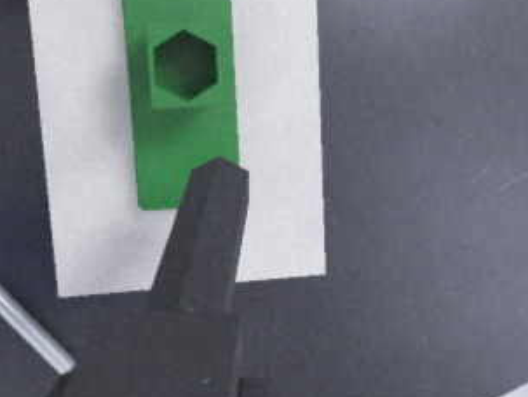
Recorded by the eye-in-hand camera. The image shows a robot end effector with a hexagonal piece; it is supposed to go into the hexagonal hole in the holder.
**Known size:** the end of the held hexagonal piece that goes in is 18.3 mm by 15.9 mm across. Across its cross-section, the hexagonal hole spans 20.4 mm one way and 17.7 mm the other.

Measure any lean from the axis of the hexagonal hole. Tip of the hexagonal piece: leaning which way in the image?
Right
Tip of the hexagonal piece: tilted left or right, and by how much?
Right by 10°
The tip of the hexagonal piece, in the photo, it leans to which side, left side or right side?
right
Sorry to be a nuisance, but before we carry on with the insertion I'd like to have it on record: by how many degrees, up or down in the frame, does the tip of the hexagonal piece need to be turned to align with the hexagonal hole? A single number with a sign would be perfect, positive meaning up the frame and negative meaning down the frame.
-18°
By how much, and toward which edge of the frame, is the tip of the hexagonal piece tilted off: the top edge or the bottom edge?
18° toward the top edge
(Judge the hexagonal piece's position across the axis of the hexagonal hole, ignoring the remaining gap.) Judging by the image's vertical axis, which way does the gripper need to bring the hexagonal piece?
Up
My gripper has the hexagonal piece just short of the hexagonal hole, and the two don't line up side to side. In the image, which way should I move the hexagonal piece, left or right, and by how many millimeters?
Left, 9 mm
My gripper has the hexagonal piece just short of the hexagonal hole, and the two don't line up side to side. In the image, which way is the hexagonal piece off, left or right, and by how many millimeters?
Right, 9 mm
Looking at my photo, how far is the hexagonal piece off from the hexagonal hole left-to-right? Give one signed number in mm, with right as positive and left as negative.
+9 mm
